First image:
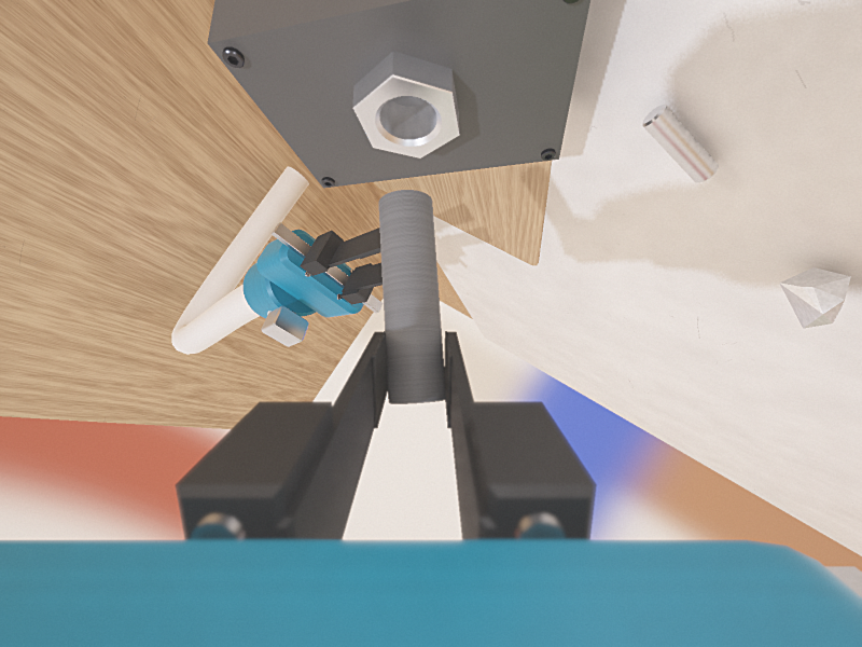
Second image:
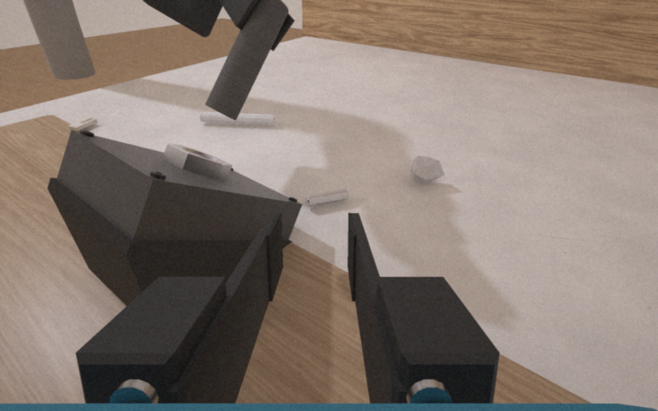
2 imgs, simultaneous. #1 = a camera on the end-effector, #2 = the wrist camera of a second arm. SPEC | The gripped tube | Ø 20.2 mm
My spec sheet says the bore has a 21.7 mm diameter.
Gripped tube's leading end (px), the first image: (405, 203)
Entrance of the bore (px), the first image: (408, 123)
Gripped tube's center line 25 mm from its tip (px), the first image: (409, 267)
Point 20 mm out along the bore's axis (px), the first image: (407, 169)
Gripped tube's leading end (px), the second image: (220, 112)
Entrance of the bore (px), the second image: (201, 154)
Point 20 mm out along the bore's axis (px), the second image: (211, 125)
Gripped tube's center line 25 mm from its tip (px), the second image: (238, 75)
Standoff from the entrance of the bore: 29.2 mm
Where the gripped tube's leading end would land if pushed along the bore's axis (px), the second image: (205, 156)
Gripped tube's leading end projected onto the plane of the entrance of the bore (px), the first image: (406, 136)
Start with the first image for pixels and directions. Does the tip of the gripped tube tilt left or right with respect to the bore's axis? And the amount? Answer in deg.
Left, 4 degrees
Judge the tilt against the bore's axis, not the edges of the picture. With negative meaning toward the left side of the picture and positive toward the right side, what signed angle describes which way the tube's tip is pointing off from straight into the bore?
-4°
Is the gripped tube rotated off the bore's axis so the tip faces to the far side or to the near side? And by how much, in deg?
Near side, 5 degrees
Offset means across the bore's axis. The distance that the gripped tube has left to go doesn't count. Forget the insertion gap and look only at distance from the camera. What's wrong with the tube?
Too far from the camera.
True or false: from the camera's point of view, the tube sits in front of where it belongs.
False
